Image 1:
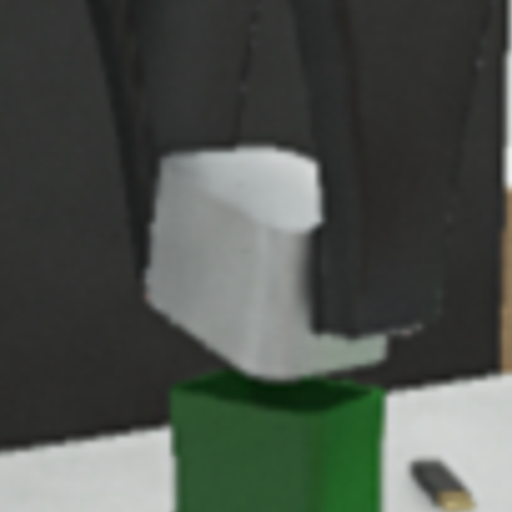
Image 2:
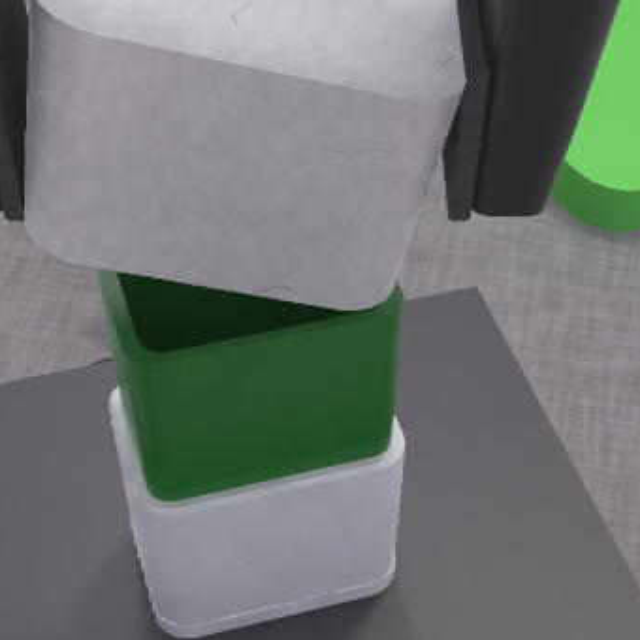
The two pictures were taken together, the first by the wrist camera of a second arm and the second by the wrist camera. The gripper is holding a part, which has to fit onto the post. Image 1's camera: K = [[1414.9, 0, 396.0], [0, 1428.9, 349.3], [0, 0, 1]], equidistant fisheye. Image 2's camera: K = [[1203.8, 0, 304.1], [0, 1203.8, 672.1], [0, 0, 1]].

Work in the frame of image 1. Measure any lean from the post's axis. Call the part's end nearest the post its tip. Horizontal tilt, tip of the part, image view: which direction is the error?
Left

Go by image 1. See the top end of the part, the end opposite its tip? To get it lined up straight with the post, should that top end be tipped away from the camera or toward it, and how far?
Away from the camera, 10.4 degrees.

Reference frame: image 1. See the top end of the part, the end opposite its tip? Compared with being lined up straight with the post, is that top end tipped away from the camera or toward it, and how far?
Toward the camera, 10.4 degrees.

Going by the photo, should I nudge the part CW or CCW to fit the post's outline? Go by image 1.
Nudge it 16.2° CCW.

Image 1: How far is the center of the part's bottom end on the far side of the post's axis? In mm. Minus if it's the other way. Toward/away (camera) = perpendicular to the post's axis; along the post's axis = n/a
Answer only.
1
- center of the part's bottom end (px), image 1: (262, 324)
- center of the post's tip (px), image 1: (277, 389)
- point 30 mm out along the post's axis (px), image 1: (277, 193)
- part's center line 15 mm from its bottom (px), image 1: (275, 231)
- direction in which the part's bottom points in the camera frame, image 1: [-0.16, 0.91, 0.38]
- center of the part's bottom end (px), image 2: (216, 201)
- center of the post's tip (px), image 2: (247, 275)
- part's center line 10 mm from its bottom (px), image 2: (233, 108)
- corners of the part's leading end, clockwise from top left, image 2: (48, 87), (386, 155), (395, 322), (15, 256)
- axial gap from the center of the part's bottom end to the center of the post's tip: 10 mm
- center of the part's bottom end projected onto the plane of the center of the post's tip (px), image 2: (222, 281)
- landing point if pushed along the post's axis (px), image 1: (262, 387)
